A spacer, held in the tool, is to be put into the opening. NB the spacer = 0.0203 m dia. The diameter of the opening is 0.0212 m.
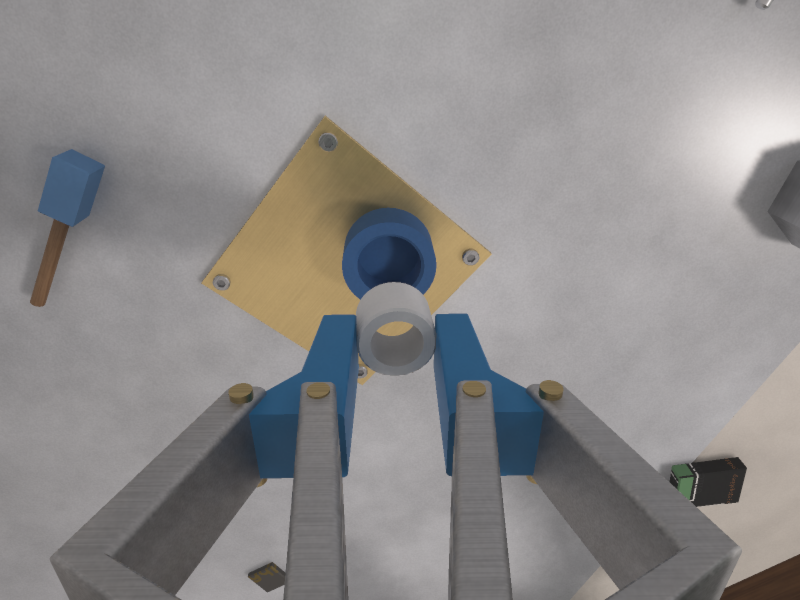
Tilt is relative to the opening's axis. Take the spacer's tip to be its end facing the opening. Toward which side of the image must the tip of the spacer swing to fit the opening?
Right
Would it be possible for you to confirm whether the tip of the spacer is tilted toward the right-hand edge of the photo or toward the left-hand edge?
It is tilted toward the left-hand edge.
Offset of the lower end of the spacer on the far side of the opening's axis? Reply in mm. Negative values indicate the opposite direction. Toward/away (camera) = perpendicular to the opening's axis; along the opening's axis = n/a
-0.8
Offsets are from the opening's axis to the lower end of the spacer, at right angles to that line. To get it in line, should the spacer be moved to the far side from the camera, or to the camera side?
To the far side from the camera, 0.8 mm.
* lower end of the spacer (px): [392, 315]
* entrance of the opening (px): [389, 267]
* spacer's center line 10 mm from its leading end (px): [395, 334]
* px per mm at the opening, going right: 3.0
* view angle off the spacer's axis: 30 degrees
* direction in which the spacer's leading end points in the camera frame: [-0.09, -0.47, 0.88]
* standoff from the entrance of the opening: 33.2 mm
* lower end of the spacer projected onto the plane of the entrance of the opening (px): [390, 265]
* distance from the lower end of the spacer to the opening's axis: 0.9 mm
